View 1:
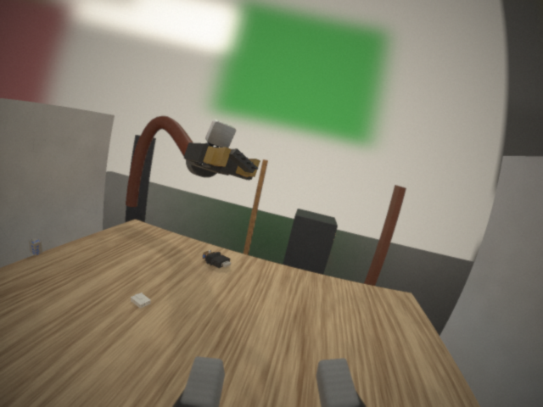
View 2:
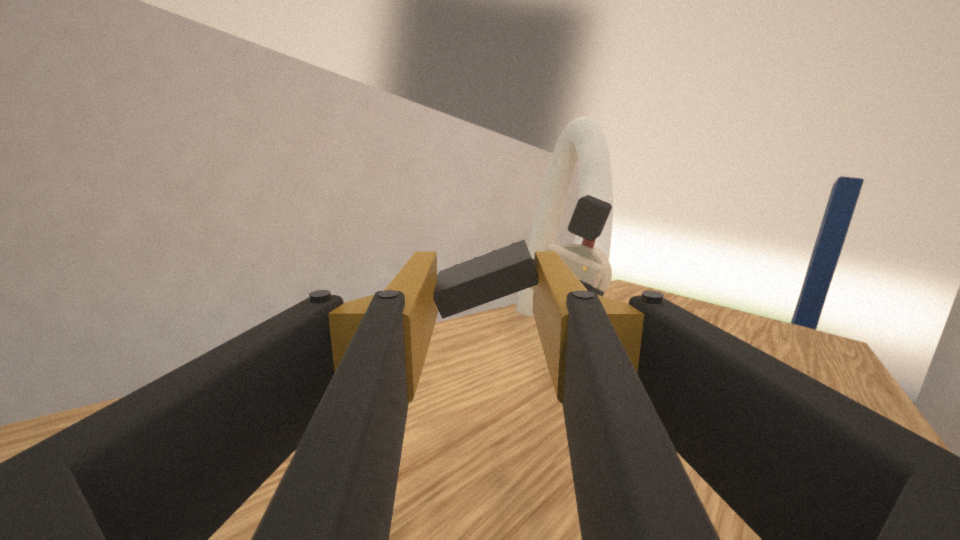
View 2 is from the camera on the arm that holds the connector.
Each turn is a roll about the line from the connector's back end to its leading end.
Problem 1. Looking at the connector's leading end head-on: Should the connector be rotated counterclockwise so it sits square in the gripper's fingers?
Yes
